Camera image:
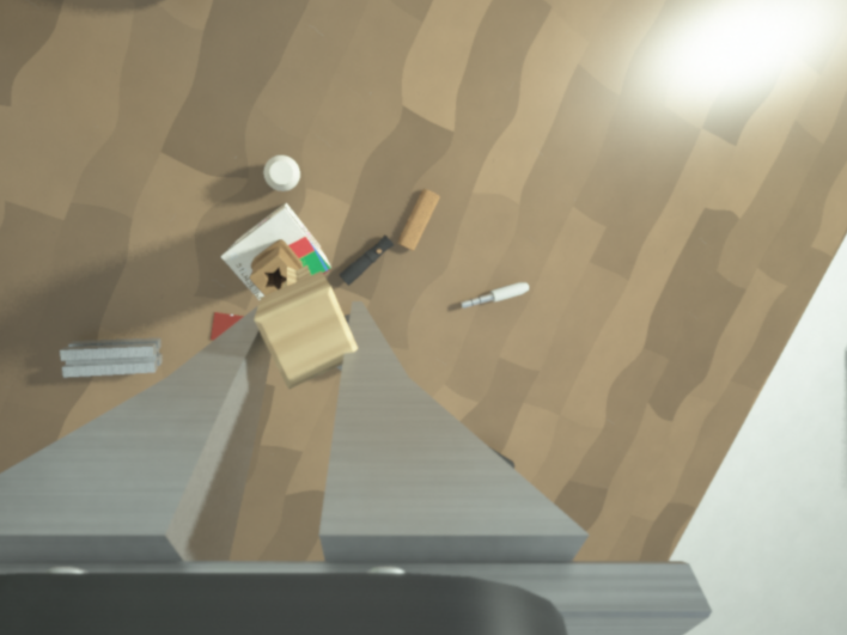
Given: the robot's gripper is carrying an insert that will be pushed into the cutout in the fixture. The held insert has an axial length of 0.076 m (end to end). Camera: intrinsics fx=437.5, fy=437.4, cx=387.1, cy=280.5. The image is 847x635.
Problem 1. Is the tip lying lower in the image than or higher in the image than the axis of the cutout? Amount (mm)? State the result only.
higher, 9.4 mm

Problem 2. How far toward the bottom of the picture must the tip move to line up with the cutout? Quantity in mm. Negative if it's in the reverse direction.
9.4

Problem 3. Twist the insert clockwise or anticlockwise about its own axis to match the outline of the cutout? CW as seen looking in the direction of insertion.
anticlockwise

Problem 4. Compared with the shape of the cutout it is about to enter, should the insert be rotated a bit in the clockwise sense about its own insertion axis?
No

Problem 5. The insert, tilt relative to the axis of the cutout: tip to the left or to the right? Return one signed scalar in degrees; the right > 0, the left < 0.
-1

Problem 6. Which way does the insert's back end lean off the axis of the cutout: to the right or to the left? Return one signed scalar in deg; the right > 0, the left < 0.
1

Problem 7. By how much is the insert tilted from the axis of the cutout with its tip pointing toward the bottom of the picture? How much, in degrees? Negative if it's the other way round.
3

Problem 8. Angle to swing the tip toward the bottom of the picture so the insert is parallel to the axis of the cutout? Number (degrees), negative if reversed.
-3
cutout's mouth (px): (275, 279)
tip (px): (298, 279)
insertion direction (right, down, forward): [-0.21, -0.20, 0.96]
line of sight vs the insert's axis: 9 deg
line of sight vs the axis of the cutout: 12 deg
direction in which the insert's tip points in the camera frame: [-0.22, -0.15, 0.96]

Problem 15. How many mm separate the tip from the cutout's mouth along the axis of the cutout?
Can't tell exactly when looking along the axis: probably 40 to 62 mm. A side view would settle it.
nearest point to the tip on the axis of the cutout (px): (270, 306)
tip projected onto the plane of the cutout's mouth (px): (296, 258)
